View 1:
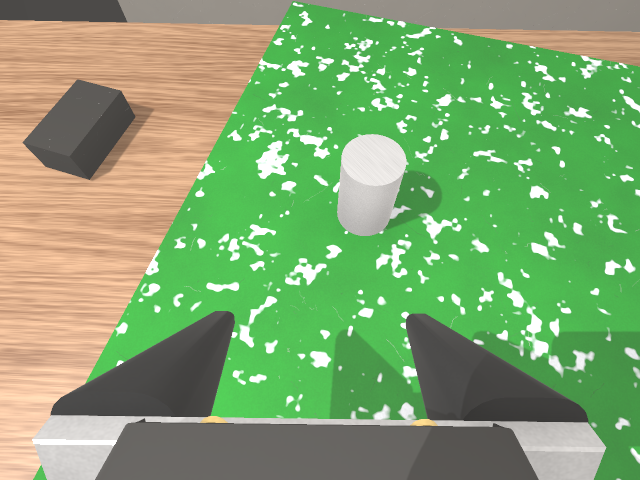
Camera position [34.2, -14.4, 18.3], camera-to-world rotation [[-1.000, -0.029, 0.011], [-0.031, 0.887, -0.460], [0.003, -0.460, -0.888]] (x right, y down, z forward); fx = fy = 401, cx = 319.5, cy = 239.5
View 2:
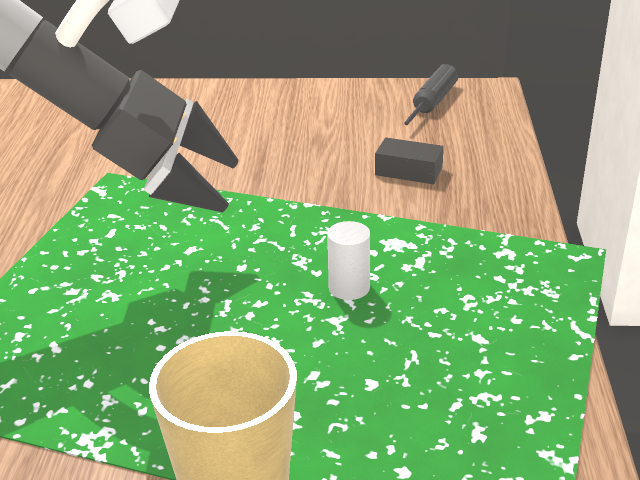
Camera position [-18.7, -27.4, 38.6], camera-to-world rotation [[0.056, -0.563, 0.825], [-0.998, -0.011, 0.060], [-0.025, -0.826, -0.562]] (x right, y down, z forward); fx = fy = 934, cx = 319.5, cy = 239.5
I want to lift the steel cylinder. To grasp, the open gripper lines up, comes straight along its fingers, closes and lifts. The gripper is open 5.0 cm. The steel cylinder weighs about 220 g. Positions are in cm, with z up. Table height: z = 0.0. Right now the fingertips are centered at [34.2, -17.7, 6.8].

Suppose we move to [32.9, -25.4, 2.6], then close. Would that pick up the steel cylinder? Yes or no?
Yes
